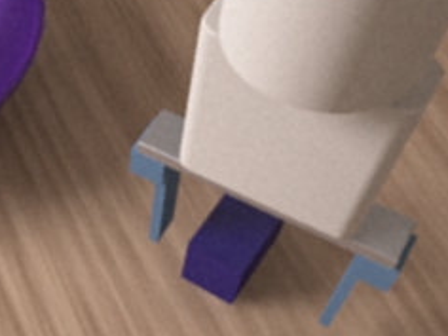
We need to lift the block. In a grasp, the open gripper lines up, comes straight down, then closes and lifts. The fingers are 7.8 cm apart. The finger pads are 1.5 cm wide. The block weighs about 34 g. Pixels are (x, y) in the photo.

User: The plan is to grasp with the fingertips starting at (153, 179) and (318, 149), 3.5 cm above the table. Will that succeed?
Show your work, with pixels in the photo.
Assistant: Way in: clear.
Between the pads: nothing. They close 0.6 cm short of it.
Answer: No.
